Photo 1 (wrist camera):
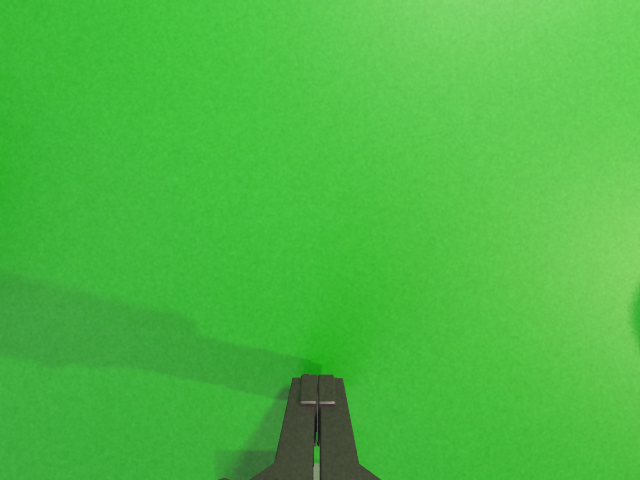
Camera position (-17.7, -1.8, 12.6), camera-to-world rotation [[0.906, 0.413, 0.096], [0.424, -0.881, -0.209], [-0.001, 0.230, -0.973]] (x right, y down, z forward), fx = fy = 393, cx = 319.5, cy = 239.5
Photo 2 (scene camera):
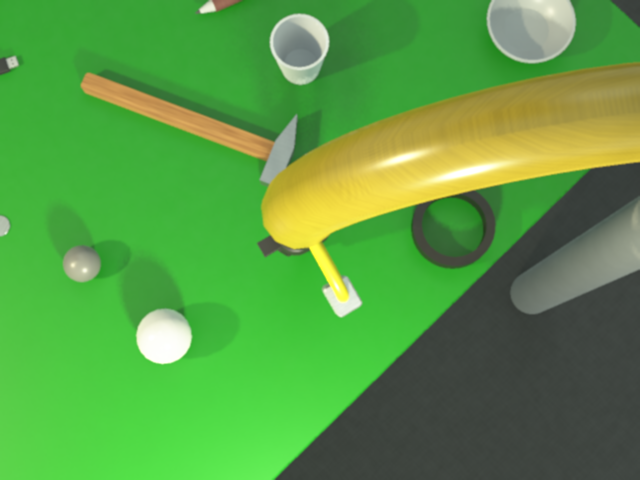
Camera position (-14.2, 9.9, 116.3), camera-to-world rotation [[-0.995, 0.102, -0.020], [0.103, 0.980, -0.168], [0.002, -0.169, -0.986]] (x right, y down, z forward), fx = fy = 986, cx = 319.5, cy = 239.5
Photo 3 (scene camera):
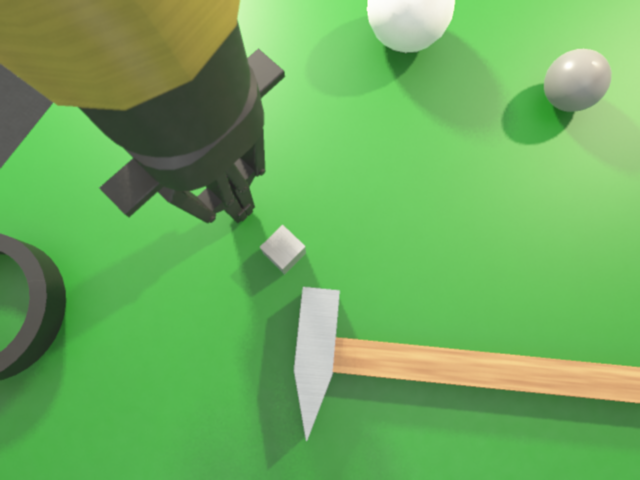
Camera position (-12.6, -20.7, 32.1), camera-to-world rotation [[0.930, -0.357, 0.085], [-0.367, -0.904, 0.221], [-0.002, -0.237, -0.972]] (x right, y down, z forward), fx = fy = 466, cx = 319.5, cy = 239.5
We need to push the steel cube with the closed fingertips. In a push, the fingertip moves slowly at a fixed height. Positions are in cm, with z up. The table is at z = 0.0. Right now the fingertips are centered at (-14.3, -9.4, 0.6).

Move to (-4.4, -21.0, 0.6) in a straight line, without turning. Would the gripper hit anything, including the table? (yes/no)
yes
